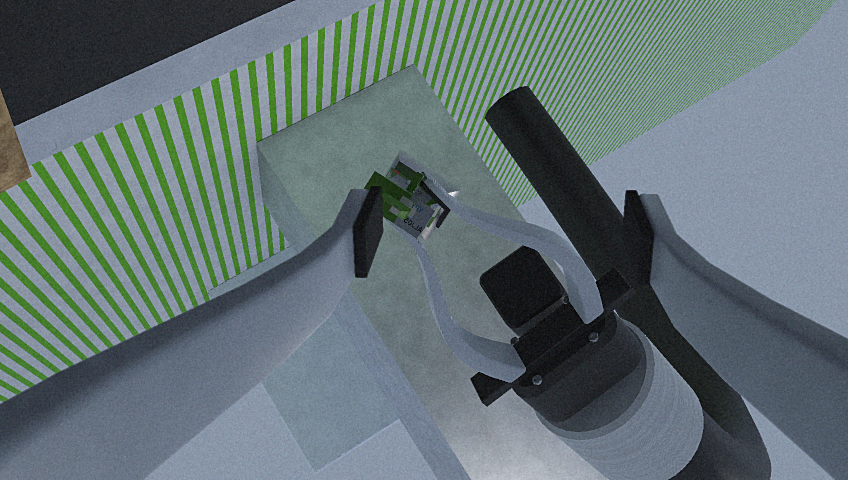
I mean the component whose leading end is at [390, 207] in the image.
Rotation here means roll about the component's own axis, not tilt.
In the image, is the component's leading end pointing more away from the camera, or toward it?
toward

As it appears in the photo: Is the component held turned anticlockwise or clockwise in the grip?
anticlockwise

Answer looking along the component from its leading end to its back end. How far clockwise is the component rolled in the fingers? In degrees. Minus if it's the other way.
-17
